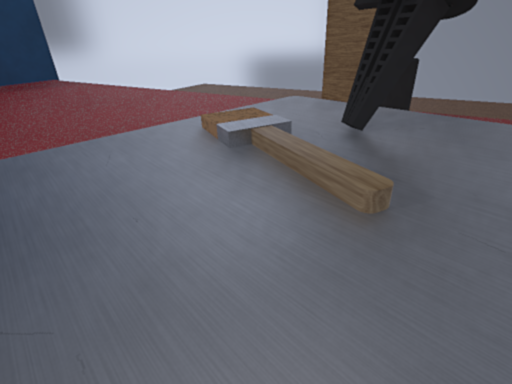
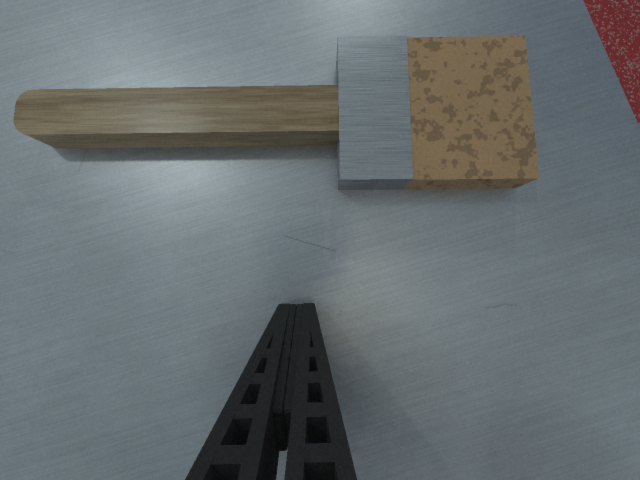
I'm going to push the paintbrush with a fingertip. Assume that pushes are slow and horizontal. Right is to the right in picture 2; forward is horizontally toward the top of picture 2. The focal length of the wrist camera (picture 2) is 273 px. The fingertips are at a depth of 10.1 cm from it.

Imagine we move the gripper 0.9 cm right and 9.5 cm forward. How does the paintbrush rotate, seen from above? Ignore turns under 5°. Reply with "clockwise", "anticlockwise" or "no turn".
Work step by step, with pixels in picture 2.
The push goes from [297, 319] to [320, 79].
In picture 2, it goes mostly up.
The center of mass is at [334, 116].
The push's line passes left of the center of mass.
Pushing up, left of the center of mass, turns it clockwise.
Answer: clockwise

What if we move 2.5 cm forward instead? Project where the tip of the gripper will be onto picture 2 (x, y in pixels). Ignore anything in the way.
[298, 253]

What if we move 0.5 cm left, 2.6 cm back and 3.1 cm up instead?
[264, 452]

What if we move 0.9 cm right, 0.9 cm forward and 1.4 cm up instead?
[321, 299]
